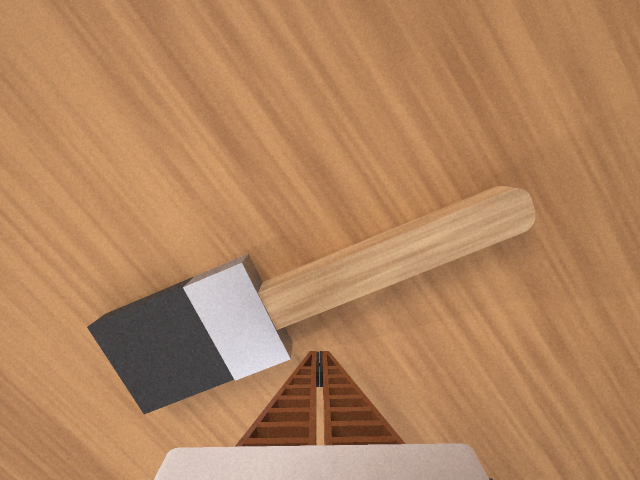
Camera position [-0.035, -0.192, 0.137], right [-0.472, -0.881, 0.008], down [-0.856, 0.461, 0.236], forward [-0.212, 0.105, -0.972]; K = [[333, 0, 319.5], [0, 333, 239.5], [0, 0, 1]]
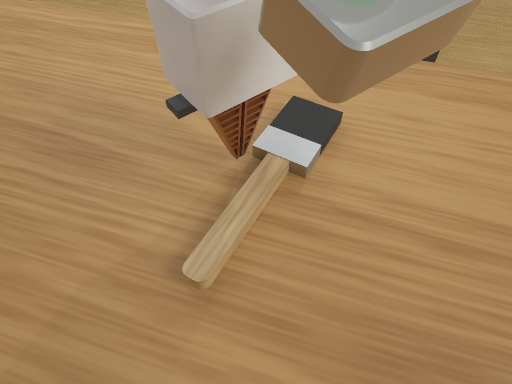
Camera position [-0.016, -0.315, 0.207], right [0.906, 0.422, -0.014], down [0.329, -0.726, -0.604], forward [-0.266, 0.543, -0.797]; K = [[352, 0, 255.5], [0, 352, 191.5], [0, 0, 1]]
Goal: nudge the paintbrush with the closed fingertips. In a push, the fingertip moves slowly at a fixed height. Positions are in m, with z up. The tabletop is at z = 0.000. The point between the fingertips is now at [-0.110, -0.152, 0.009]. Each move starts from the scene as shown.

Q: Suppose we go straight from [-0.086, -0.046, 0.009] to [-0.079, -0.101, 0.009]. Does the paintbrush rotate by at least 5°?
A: No.

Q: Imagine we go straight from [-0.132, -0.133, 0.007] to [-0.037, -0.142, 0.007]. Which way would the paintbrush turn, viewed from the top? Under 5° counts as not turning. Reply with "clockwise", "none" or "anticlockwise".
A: clockwise

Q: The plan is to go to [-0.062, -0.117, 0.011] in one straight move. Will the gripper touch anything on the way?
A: Yes

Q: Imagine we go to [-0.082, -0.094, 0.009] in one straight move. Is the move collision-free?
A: No.

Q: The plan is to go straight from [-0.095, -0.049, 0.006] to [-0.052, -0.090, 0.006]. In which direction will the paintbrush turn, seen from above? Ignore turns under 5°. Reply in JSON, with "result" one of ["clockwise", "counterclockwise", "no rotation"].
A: {"result": "clockwise"}

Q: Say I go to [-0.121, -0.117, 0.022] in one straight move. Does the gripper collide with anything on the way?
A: No

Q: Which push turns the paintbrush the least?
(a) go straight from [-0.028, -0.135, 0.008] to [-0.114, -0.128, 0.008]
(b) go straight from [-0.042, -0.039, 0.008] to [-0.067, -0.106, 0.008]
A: (b)

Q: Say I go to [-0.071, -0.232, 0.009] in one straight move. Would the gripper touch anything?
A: Yes.

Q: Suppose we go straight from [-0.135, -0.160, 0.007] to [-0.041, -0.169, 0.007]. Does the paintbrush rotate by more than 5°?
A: Yes.
